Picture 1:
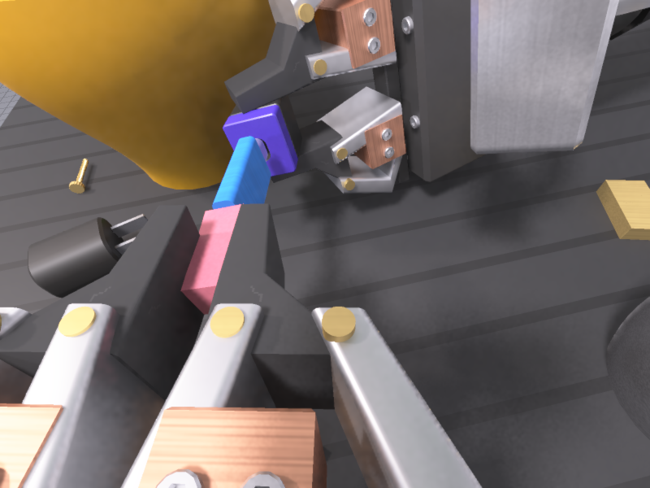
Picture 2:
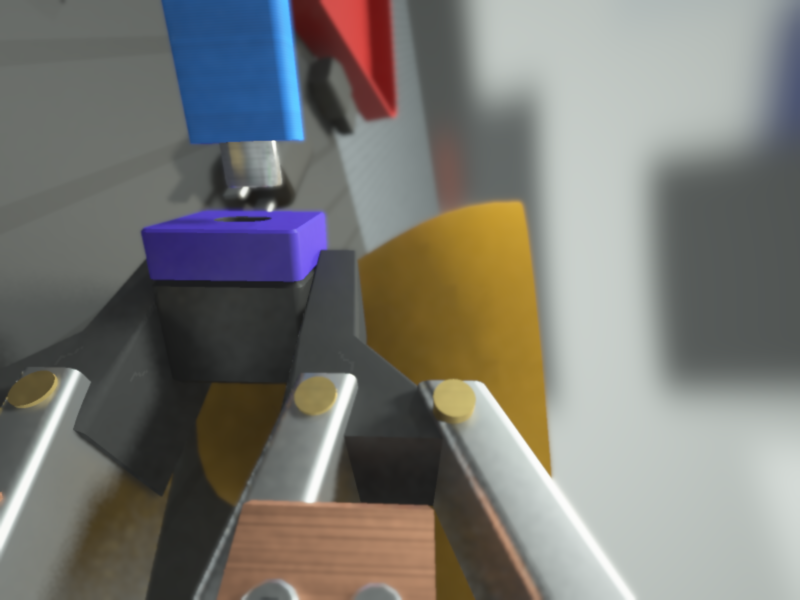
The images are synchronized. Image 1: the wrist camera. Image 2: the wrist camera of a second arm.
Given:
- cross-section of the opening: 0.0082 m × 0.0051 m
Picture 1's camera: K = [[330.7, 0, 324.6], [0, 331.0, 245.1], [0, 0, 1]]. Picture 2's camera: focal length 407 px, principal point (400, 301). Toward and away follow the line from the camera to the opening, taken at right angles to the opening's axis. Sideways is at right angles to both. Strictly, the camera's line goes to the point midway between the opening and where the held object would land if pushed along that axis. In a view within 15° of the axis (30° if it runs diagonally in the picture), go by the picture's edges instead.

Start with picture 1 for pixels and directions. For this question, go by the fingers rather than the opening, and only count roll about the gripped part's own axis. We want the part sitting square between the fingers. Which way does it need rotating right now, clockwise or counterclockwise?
It needs rotating clockwise, by 12°.

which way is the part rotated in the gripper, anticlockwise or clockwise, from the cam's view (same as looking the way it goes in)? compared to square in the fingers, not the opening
anticlockwise

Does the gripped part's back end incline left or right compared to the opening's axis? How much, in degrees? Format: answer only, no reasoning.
Right, 2°

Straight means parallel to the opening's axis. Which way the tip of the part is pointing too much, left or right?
It points too much to the left.

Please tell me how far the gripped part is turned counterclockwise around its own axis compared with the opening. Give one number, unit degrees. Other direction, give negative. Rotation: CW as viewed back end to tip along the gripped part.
0

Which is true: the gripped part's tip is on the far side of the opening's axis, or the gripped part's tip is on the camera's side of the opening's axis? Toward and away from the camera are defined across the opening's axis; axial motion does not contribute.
Camera's side

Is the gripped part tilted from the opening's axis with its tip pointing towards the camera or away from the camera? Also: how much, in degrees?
Towards, 1°

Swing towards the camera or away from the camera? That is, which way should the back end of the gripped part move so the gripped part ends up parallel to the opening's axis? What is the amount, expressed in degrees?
Towards, 1°
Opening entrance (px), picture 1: (260, 150)
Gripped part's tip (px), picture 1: (258, 148)
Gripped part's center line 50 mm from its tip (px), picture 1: (220, 270)
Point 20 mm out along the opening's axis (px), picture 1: (248, 184)
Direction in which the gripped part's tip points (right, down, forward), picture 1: [0.03, -0.73, 0.68]
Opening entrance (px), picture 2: (243, 218)
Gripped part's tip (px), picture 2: (255, 186)
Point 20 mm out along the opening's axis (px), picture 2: (224, 70)
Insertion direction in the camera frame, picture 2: [0.00, 0.94, 0.35]
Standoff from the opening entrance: 5.0 mm
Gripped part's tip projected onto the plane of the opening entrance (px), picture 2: (259, 220)
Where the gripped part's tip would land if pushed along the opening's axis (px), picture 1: (261, 141)
